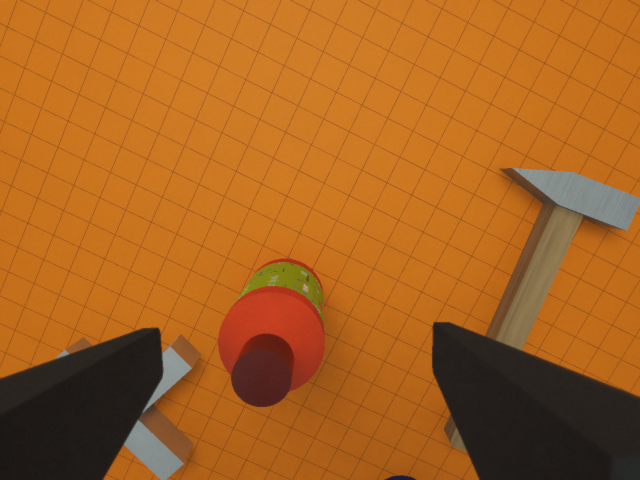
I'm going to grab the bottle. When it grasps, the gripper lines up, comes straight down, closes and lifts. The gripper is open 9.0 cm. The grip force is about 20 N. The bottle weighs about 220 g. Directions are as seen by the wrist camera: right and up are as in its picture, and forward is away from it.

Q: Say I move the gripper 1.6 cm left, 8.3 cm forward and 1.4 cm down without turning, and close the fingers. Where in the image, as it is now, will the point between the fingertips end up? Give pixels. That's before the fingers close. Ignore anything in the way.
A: (275, 337)

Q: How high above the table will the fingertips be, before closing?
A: 11.4 cm

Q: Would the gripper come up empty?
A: No.

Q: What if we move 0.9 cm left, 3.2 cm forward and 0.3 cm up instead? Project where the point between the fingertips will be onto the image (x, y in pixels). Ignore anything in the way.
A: (278, 322)

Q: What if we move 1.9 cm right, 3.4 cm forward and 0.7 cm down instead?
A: (347, 346)
